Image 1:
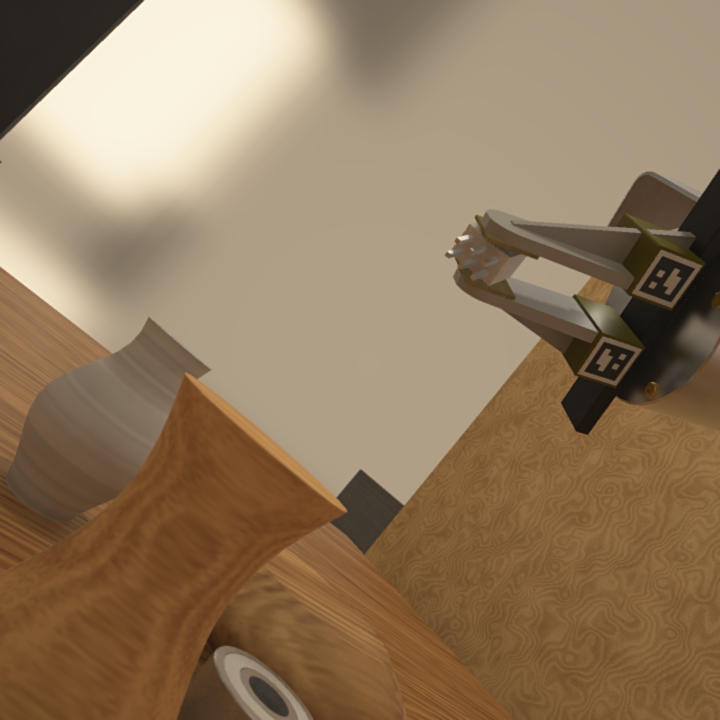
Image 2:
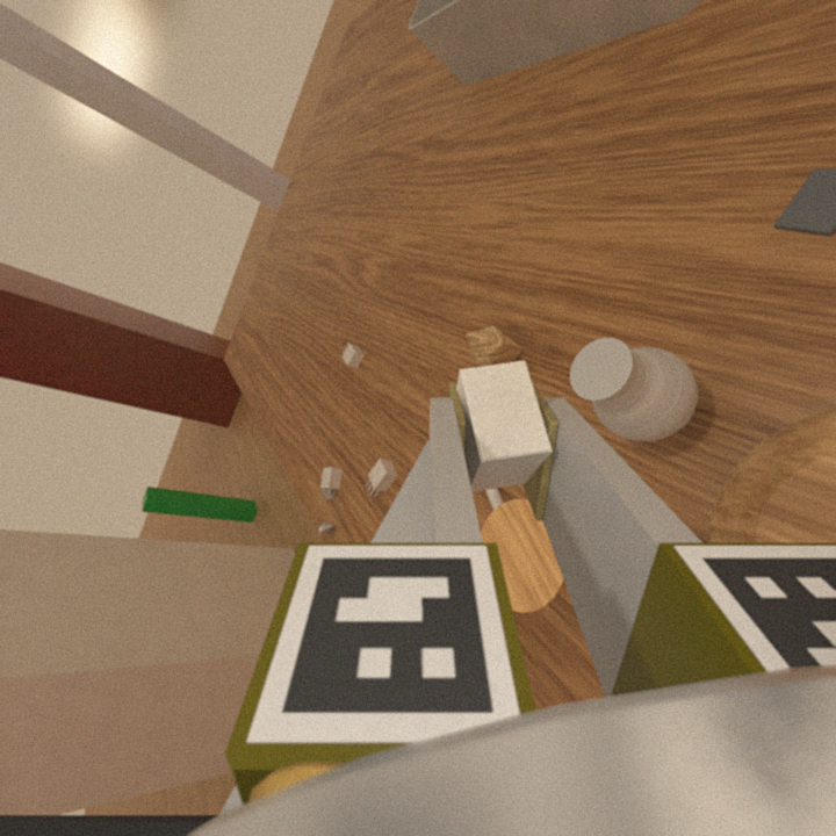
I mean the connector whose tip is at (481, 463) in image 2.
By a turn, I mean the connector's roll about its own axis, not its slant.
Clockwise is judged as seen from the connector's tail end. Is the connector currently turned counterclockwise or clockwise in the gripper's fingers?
Counterclockwise

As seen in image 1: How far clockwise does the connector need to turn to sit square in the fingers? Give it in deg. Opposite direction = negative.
-9

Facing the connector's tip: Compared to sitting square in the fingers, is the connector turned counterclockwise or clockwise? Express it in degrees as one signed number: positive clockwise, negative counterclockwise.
9
